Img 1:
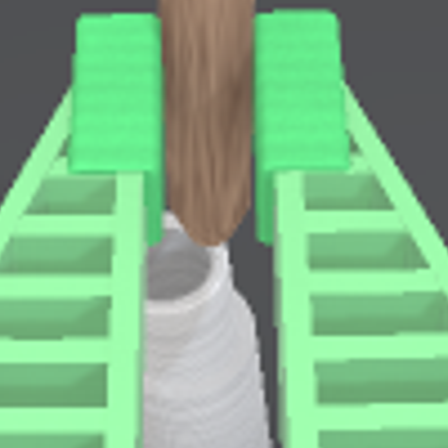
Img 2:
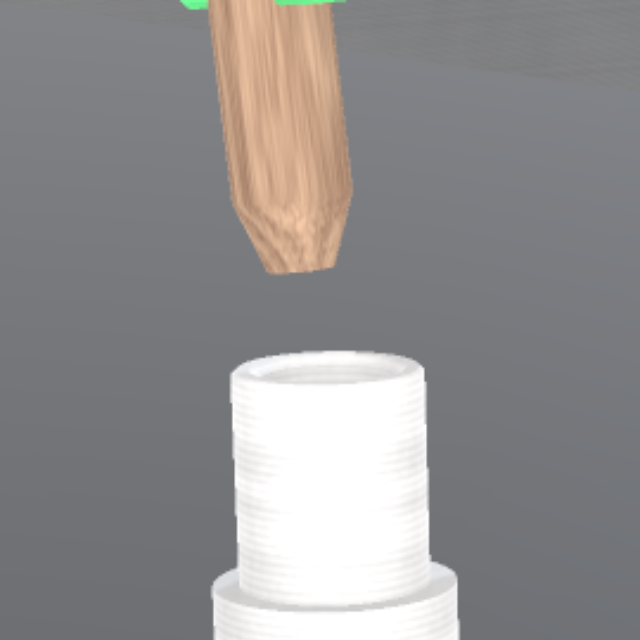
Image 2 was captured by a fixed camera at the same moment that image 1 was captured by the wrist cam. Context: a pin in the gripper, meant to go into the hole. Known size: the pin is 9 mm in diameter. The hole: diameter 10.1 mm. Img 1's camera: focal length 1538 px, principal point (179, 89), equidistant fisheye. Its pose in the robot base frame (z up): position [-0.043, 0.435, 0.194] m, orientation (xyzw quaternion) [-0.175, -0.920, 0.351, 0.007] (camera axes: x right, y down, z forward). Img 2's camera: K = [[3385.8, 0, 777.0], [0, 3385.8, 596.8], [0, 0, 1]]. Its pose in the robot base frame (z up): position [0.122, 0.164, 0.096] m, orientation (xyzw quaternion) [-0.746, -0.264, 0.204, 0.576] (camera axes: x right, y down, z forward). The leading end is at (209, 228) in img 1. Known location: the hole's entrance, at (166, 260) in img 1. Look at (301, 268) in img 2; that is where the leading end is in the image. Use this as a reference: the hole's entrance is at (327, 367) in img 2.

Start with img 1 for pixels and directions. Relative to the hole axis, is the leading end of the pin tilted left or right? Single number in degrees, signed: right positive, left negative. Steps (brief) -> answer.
Leading end at (209, 228)
30 mm back along its center line: (207, 35)
If it were straight, that would be at (180, 48)
The difference has a component of 29.0 px right
At about 10.36 px/mm, that's 29.0 / 10.36 = 2.8 mm
Its rear end leans asin(2.8 / 30) = 5° that way, so its leading end points left
Answer: -5

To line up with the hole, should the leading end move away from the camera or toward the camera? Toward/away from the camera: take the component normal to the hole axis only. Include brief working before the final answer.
Img 1: leading end at (209, 228), hole at (166, 260)
Img 2: leading end at (301, 268), hole at (327, 367)
Let g be the gap along the axis, d the offset away from img 1's camera, and s the offset to the right in img 1
s ≈ 5.5 mm
In img 1 it looks 2.4 mm out along the axis: 0.57 g + 0.82 d - 0.02 s = 2.4
In img 2 it looks 7.4 mm out along the axis: 0.98 g - 0.1 d + 0.16 s = 7.4
Solving: g = 6.5 mm, d = -1.5 mm
Answer: Away

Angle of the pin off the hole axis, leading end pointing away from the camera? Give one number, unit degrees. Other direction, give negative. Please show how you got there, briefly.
Leading end at (209, 228)
30 mm back along its center line: (207, 35)
If it were straight, that would be at (180, 48)
The difference has a component of 8.6 px away from the camera
At about 7.61 px/mm, that's 8.6 / 7.61 = 1.1 mm
Its rear end leans asin(1.1 / 30) = 2° that way, so its leading end points toward the camera
Answer: -2

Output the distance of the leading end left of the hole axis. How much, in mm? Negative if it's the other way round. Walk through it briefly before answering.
Leading end at (209, 228), hole at (166, 260)
Gap along the axis ≈ 6.6 mm
Pushed straight in, it lands at (215, 261)
Its miss has a component of 47.7 px right
Scale that way ≈ 8.71 px/mm
Offset = 47.7 / 8.71 = 5.5 mm
Answer: -5.5

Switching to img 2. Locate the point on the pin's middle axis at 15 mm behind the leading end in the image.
(277, 67)

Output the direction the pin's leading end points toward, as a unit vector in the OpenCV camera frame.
[0.09, 0.97, 0.21]

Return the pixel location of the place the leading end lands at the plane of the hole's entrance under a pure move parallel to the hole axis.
(304, 355)

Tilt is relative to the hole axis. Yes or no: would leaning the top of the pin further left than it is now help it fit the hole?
no

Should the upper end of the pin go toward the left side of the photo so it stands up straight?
No
